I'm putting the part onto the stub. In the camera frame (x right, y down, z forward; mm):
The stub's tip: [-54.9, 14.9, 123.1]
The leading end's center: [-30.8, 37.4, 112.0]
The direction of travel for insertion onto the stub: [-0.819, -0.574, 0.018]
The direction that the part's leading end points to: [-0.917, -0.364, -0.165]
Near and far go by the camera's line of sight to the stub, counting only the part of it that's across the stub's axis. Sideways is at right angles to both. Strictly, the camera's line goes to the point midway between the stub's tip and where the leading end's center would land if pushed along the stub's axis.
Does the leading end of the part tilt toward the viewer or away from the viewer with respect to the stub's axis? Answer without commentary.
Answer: toward
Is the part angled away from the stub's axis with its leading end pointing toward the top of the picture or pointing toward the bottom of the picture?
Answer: down
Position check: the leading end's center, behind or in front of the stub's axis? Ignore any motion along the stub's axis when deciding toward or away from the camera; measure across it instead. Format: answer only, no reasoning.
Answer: in front
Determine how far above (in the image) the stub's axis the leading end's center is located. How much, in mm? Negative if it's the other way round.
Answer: -8.1
